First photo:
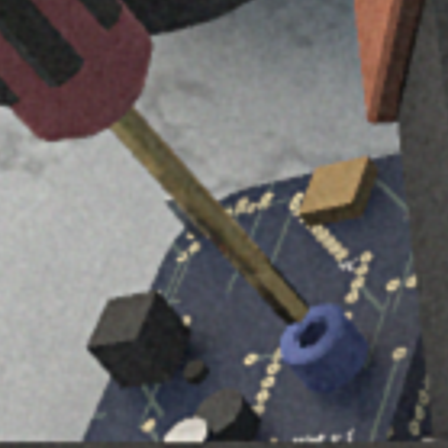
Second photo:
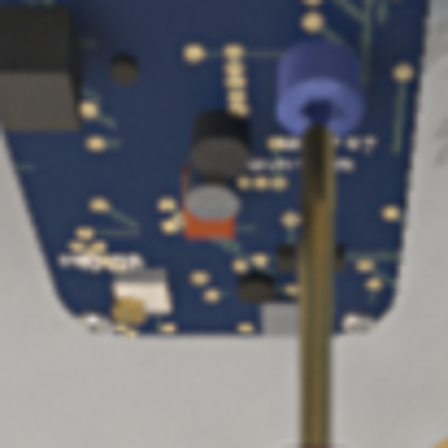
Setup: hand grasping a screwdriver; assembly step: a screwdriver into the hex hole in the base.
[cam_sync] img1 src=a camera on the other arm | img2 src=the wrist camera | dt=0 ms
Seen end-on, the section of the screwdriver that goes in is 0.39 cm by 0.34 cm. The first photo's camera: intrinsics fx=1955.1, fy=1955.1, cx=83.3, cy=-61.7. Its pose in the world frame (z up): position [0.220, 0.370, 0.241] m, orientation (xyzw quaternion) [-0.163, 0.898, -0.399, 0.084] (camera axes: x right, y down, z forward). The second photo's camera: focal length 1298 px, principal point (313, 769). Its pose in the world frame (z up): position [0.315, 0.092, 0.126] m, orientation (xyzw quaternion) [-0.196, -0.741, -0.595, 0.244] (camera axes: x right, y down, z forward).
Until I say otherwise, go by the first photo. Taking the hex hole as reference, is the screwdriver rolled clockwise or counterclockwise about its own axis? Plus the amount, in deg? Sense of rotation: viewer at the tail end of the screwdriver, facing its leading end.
Can't tell exactly from this view: somewhere between 12° clockwise and 23° counterclockwise. I'd look again from closer, or from another side.

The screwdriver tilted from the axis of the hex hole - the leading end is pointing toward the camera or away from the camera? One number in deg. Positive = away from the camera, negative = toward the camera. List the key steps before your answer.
Leading end at (297, 314)
50 mm back along its center line: (56, 45)
If it were straight, that would be at (67, 27)
The difference has a component of 6.6 px toward the camera
At about 3.49 px/mm, that's 6.6 / 3.49 = 1.9 mm
Its tail end leans asin(1.9 / 50) = 2° that way, so its leading end points away from the camera
=> 2

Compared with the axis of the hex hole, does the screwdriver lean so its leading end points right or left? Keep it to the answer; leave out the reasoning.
Right
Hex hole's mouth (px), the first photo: (310, 332)
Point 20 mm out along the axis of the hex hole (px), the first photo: (223, 223)
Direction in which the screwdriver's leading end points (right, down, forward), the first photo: [0.60, 0.69, 0.41]
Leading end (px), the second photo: (317, 131)
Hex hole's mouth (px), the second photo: (320, 113)
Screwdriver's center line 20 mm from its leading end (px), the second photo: (316, 293)
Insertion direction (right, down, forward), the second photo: [0.00, -0.98, 0.22]
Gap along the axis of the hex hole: 2.8 mm
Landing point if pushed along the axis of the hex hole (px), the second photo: (317, 110)
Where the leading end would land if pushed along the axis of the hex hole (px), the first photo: (309, 329)
